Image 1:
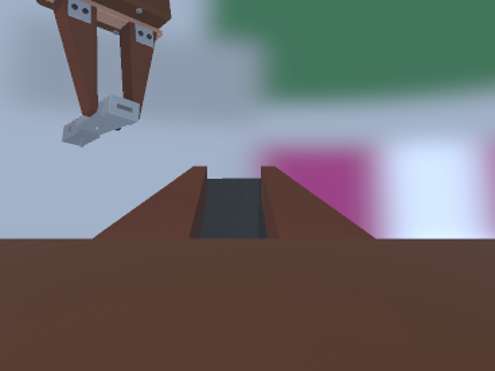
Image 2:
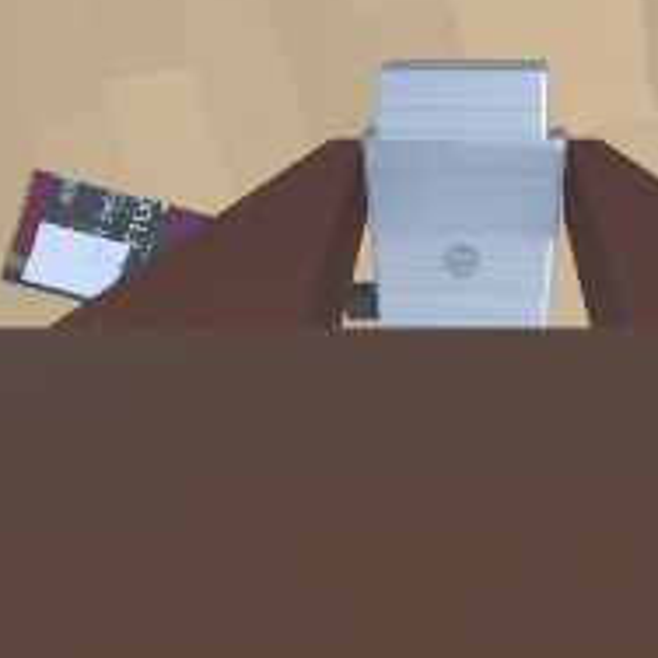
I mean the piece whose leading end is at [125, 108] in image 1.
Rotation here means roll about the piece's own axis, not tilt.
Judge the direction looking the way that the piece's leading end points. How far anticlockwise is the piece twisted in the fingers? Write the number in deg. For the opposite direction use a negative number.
4
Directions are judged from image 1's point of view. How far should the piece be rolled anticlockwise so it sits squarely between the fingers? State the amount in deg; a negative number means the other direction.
4
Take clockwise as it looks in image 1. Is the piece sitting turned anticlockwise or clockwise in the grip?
clockwise
